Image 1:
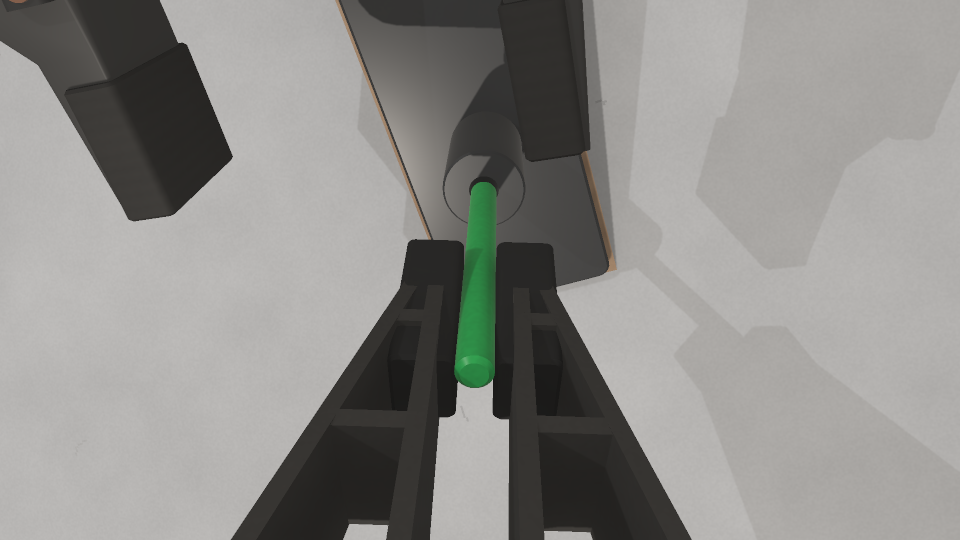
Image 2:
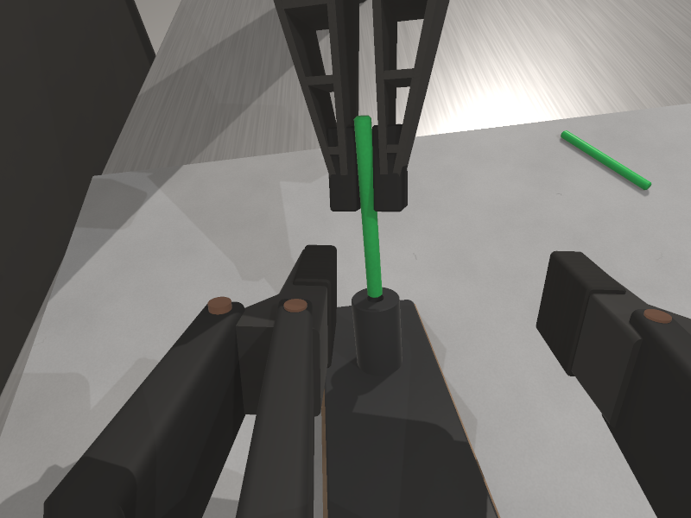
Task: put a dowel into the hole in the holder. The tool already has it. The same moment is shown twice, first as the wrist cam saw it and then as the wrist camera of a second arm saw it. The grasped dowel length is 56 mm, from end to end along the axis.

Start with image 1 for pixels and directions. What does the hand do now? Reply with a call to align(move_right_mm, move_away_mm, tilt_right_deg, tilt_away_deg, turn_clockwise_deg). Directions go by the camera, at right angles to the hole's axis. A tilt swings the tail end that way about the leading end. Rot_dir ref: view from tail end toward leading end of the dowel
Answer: align(0.0, 0.0, 0, 0, 0)
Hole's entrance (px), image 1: (483, 190)
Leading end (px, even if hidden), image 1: (483, 192)
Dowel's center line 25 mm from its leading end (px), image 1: (480, 253)
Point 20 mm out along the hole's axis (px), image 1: (481, 237)
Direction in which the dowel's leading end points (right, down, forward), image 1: [0.02, -0.47, 0.88]
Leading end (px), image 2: (375, 295)
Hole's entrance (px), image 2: (375, 298)
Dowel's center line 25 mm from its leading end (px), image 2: (369, 222)
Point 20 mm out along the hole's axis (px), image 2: (371, 241)
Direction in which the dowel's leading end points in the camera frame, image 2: [0.09, 0.90, 0.42]
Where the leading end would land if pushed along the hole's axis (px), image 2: (375, 298)
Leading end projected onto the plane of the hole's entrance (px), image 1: (483, 190)
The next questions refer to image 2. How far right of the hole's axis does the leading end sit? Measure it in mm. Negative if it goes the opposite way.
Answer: 0.0
